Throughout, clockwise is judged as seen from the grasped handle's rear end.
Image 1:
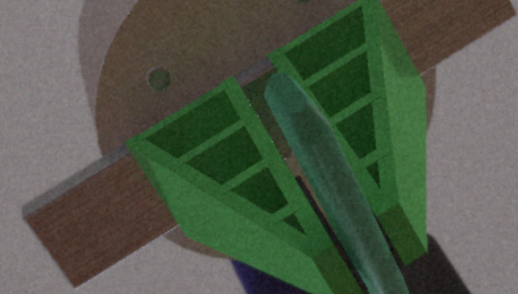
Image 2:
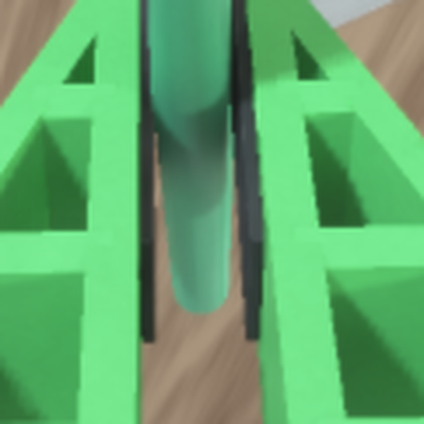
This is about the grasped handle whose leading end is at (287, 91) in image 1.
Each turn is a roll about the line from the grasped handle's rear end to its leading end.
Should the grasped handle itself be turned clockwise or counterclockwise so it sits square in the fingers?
Counterclockwise
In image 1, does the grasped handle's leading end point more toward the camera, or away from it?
Toward
